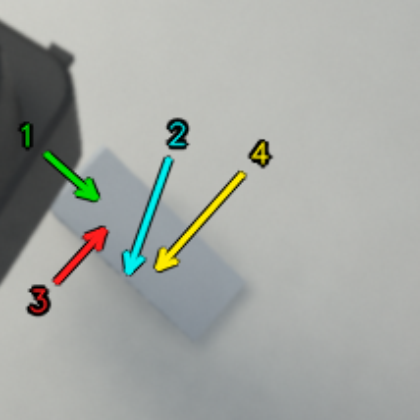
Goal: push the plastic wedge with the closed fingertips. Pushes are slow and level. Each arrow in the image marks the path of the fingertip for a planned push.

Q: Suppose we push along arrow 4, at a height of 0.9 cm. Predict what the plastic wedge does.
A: It slides, and turns clockwise by about 40° (seen from above).
